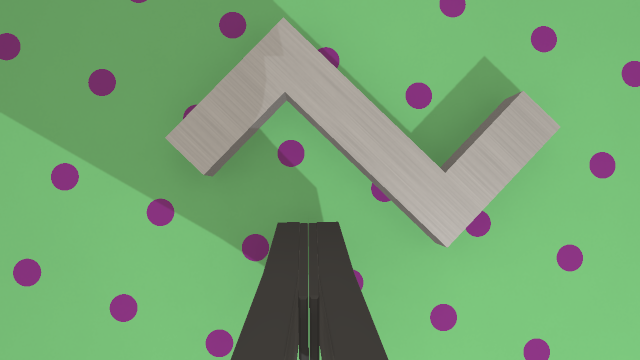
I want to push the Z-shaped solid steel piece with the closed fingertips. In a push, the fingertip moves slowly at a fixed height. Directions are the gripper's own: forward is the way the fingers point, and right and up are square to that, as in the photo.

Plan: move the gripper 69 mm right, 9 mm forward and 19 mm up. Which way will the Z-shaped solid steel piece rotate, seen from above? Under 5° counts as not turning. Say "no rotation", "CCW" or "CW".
CCW

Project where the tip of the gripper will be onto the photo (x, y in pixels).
[548, 175]

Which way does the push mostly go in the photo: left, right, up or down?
right

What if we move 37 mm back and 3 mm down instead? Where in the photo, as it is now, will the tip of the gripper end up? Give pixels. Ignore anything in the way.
[309, 359]

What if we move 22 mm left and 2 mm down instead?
[231, 258]
